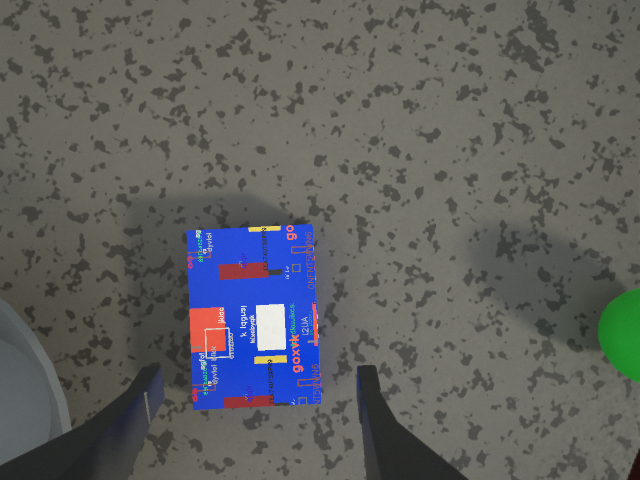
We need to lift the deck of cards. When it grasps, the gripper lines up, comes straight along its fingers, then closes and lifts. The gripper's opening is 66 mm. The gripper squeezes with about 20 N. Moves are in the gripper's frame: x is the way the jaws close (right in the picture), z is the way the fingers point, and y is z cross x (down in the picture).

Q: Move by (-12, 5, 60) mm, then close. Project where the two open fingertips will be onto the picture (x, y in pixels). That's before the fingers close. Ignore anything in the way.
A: (182, 316) and (321, 315)

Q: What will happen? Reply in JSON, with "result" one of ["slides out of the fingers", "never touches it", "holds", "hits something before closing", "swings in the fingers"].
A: {"result": "holds"}

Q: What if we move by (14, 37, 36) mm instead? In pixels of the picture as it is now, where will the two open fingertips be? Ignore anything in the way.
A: (232, 404) and (382, 403)

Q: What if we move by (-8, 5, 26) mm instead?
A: (167, 355) and (332, 354)

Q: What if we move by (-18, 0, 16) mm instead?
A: (129, 357) and (304, 356)
